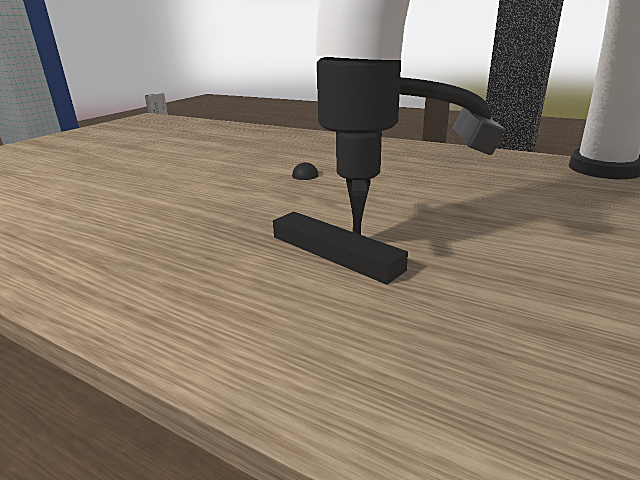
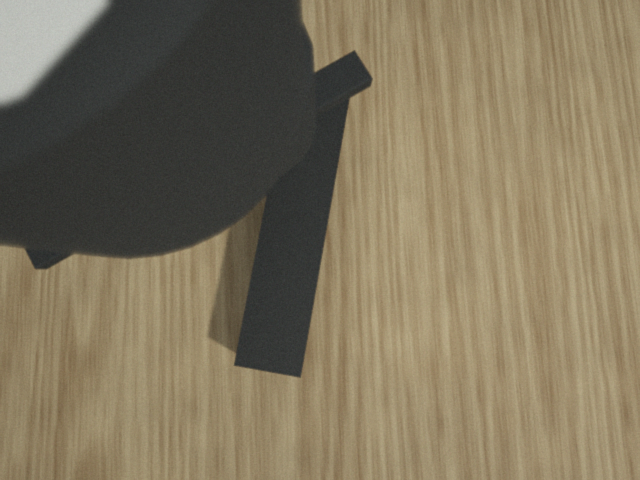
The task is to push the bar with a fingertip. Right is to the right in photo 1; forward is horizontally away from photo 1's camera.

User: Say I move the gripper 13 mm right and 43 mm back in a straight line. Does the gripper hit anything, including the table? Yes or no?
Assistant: Yes
